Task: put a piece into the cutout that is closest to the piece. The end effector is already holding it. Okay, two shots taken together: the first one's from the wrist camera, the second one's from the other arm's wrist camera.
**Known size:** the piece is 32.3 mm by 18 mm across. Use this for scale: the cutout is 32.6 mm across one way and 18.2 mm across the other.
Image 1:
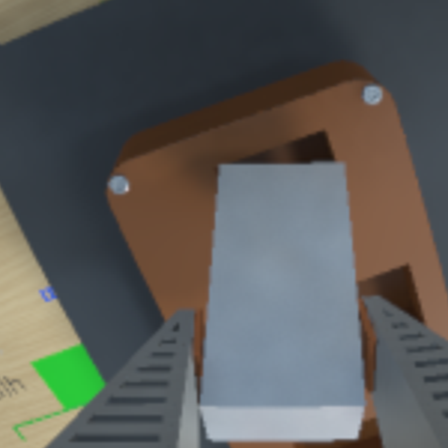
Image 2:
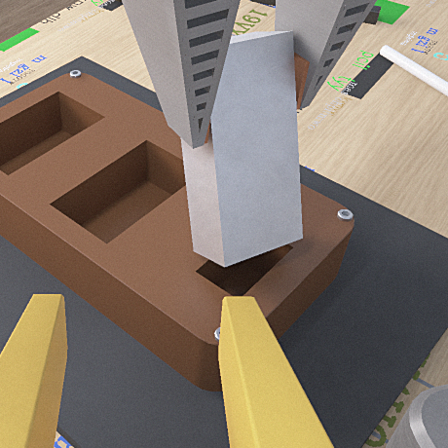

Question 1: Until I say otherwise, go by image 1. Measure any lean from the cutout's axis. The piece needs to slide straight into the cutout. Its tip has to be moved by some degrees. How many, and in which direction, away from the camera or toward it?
23.7 degrees, away from the camera.

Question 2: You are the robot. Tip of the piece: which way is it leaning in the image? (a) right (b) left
a

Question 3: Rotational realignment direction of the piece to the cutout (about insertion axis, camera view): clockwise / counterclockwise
counterclockwise
